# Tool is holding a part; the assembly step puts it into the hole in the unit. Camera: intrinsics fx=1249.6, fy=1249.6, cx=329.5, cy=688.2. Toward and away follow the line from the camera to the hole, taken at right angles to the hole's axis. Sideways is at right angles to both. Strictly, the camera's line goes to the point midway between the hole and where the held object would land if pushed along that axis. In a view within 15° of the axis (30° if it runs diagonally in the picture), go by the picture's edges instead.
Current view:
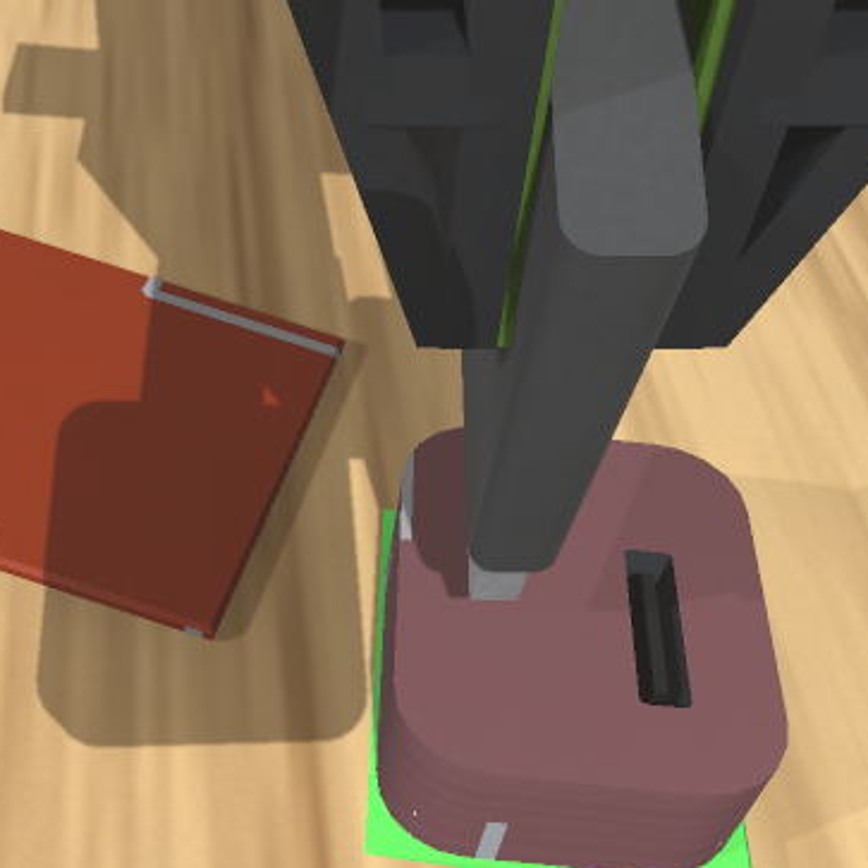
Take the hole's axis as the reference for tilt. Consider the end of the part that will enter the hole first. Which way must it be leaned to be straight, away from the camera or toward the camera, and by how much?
Toward the camera, 21°
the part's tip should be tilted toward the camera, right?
yes
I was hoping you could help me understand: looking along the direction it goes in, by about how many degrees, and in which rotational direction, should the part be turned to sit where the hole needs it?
5° clockwise
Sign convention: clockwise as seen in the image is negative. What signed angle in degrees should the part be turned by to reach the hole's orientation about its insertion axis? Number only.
-5
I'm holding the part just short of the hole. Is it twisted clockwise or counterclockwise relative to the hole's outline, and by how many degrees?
Counterclockwise, 5 degrees.
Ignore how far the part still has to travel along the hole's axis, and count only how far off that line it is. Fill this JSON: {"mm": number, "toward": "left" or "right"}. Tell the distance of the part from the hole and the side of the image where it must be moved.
{"mm": 18, "toward": "right"}
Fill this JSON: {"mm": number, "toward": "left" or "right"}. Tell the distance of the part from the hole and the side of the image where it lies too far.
{"mm": 18, "toward": "left"}
